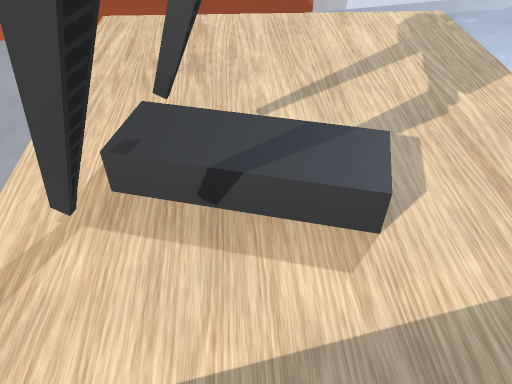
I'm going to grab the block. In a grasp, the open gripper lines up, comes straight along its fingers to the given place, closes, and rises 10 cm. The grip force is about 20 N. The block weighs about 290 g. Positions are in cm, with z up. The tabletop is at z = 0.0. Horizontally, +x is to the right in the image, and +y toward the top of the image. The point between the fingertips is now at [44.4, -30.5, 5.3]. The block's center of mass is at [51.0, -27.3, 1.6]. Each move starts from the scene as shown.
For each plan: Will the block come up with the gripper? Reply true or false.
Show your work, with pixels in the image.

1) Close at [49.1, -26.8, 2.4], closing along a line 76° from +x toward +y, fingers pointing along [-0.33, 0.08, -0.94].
Open fingertips: [192, 196] and [240, 107]
Their height above the table: 2.4 cm
Way in: clear.
The fingers overlap it by 1.0 cm from their tips.
Width at the pads: 6.0 cm
Once gripped, the pads press on it head-on.
Weight: about 290 g
Center of mass: [250, 161]
The pads can hold that.
Answer: true

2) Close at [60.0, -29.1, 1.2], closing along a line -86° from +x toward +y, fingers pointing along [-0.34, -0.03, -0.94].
Open fingertips: [374, 139] and [427, 245]
Their height above the table: 1.2 cm
Way in: clear.
The fingers overlap it by 1.4 cm from their tips.
They meet a corner or a slope.
That's too steep for friction to hold.
Answer: false

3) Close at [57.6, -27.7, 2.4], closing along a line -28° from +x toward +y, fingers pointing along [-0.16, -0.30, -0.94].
Open fingertips: [284, 135] and [437, 180]
Their height above the table: 2.4 cm
Way in: a finger hits the block at [285, 118].
Answer: false

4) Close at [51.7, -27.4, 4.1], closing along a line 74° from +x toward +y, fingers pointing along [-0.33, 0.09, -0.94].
Open fingertips: [236, 179] and [279, 90]
Their height above the table: 4.1 cm
Way in: clear.
Between the pads: nothing. They close 0.8 cm short of it.
Answer: false

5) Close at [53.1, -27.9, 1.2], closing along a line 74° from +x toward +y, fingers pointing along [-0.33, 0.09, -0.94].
Open fingertips: [262, 227] and [297, 131]
Their height above the table: 1.2 cm
Way in: clear.
The fingers overlap it by 2.3 cm from their tips.
Width at the pads: 6.0 cm
Once gripped, the pads press on it head-on.
Weight: about 290 g
Center of mass: [250, 161]
The pads can hold that.
Answer: true

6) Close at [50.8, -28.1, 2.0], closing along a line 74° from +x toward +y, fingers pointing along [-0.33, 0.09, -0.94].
Open fingertips: [219, 219] and [265, 122]
Their height above the table: 2.0 cm
Way in: clear.
The fingers overlap it by 1.4 cm from their tips.
Width at the pads: 6.0 cm
Once gripped, the pads press on it head-on.
Weight: about 290 g
Center of mass: [250, 161]
The pads can hold that.
Answer: true
